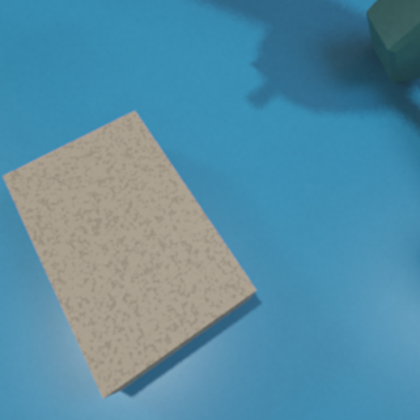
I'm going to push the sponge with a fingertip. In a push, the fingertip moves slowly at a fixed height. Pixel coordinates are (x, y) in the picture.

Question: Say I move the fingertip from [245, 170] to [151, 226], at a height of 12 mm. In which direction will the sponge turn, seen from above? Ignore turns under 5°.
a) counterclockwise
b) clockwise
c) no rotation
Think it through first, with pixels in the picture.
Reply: In the picture, it goes mostly left.
The center of mass is at [128, 239].
The push's line passes through the center of mass.
Pushing left, through the center of mass, slides it with almost no turn.
Answer: c
